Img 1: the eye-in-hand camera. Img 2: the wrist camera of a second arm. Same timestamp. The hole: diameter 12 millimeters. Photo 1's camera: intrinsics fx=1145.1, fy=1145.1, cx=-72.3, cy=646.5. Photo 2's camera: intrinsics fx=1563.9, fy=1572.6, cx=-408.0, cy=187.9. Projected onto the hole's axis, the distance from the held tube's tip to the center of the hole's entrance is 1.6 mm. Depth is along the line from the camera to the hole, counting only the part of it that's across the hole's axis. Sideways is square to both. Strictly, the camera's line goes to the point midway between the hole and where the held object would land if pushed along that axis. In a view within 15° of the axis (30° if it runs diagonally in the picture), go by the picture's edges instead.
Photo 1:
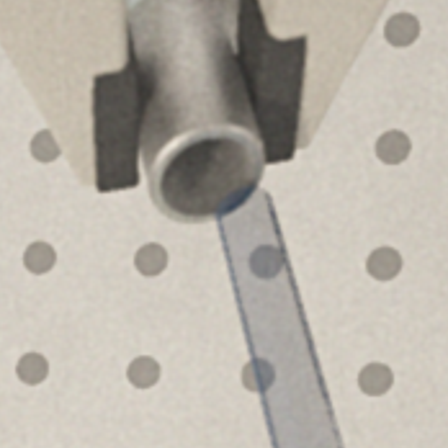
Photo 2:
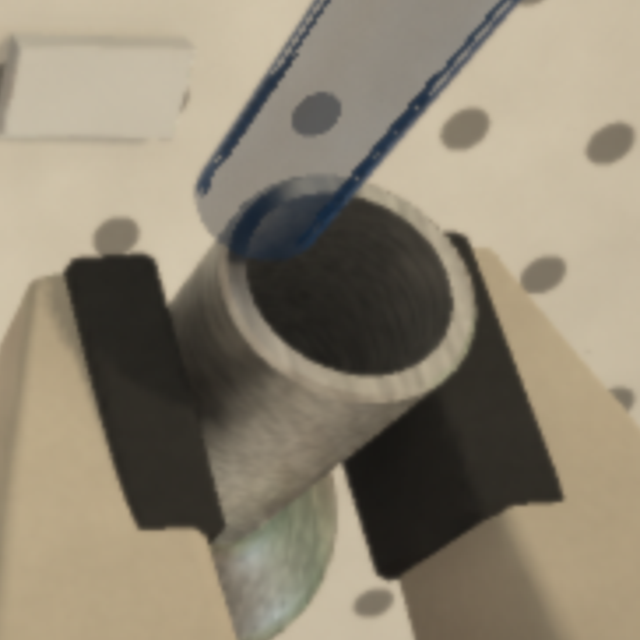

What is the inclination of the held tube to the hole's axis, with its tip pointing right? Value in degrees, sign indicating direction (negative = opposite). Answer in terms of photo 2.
0
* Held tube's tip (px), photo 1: (244, 210)
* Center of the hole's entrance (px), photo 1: (206, 178)
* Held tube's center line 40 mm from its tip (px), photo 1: (307, 446)
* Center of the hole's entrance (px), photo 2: (348, 281)
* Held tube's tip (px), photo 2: (258, 204)
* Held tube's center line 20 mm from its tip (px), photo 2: (400, 15)
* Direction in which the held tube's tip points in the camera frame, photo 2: [0.03, 0.47, 0.88]
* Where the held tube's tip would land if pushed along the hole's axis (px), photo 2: (249, 215)
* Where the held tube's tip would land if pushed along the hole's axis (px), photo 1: (241, 202)
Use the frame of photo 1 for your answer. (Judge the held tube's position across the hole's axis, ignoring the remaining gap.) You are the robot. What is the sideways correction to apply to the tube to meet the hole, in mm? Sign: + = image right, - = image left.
-3.4 mm
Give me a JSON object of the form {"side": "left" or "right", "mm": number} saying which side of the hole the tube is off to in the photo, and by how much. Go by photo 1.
{"side": "right", "mm": 3.4}
